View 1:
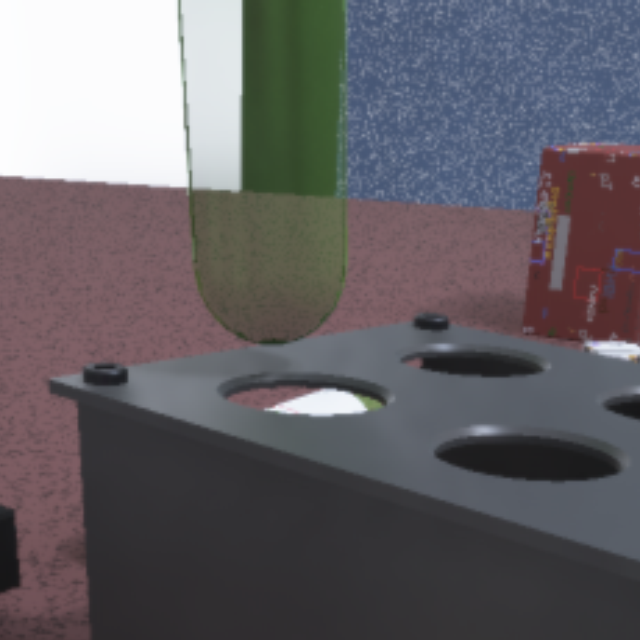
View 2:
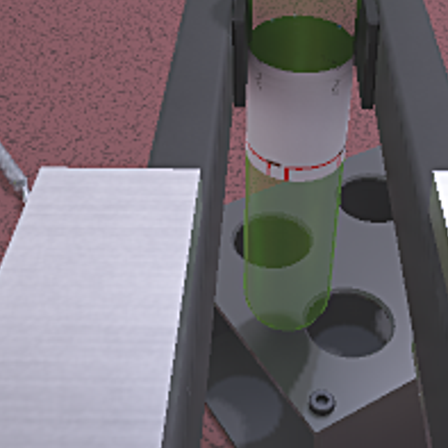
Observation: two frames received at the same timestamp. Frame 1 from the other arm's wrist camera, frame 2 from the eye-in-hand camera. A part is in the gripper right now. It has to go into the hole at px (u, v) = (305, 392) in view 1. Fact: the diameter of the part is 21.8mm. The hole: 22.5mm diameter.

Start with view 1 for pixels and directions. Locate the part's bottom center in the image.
(273, 342)

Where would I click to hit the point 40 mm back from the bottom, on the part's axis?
(262, 19)

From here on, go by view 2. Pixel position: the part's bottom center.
(285, 314)

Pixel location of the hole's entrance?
(348, 321)

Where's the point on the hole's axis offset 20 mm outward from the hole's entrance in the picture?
(353, 264)

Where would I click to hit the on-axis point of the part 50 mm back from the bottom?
(294, 166)

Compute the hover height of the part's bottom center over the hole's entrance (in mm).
3.3 mm

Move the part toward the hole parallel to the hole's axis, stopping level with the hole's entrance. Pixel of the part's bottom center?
(285, 323)

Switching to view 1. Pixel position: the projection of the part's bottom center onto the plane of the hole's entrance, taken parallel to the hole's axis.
(272, 365)

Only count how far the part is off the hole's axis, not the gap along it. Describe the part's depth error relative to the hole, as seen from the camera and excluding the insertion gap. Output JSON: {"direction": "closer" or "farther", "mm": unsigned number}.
{"direction": "farther", "mm": 15.9}

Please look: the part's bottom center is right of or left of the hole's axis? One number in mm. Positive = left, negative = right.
+4.8

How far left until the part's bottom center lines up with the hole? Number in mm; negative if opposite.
-4.8

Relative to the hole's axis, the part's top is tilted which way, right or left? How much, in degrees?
Left, 3°

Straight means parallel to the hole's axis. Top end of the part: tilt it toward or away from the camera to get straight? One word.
away

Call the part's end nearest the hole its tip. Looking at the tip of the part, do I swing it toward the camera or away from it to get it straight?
Toward
